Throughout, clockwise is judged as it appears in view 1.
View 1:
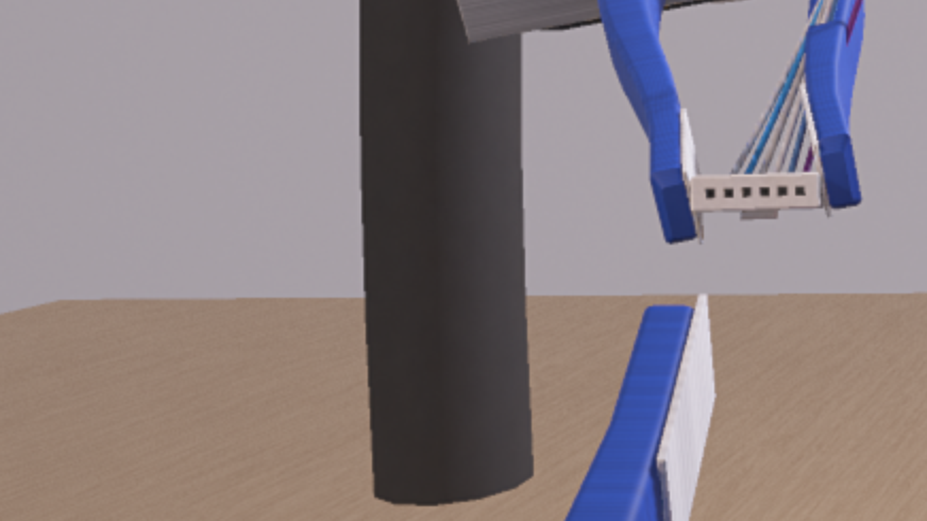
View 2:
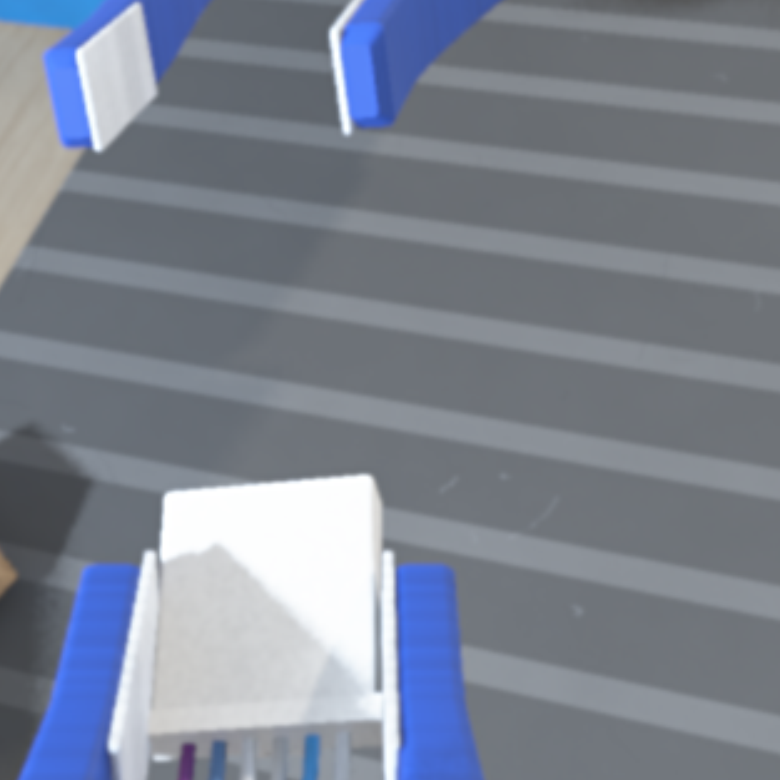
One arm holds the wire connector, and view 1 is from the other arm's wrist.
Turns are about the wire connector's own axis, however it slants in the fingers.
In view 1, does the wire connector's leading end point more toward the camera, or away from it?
Toward
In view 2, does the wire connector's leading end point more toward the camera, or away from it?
Away
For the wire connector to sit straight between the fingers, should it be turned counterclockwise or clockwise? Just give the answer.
Counterclockwise
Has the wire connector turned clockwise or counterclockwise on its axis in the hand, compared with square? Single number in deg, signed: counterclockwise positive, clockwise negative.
-10
